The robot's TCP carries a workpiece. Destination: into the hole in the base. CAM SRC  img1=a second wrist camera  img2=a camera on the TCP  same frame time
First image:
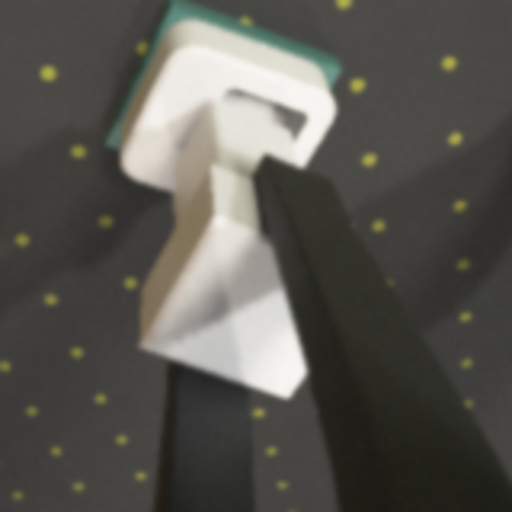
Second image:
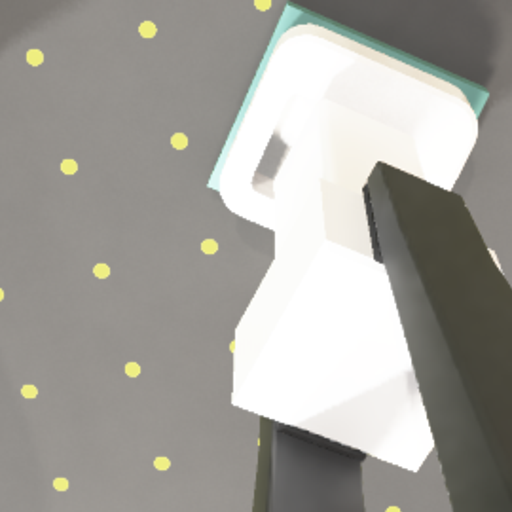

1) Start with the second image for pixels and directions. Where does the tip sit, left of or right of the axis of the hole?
right
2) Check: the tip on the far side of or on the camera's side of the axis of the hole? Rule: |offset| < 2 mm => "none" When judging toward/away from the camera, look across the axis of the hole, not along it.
none
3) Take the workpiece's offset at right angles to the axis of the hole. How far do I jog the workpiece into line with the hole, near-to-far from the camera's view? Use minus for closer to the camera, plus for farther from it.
+1.2 mm
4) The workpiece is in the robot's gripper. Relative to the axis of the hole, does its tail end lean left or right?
right
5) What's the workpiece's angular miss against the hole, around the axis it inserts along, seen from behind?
2 degrees clockwise
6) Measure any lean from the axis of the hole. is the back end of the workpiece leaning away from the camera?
yes
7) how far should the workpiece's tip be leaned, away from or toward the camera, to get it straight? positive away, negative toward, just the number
+9°
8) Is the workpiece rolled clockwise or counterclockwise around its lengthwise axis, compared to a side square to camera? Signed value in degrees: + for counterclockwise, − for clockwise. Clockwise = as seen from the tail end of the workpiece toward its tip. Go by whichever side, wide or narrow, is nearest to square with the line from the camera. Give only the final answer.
-34
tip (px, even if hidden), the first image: (232, 151)
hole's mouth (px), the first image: (250, 136)
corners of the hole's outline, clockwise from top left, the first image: (228, 84), (312, 114), (270, 184), (188, 158)
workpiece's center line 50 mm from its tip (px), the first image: (247, 263)
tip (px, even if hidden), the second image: (344, 161)
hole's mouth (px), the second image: (320, 162)
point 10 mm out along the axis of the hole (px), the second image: (320, 176)
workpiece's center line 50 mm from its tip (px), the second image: (364, 298)
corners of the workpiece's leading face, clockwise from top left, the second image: (321, 99), (413, 139), (365, 220), (276, 183)
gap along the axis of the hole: 4.2 mm
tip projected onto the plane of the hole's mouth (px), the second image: (343, 156)
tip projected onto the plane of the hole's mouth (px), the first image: (230, 141)
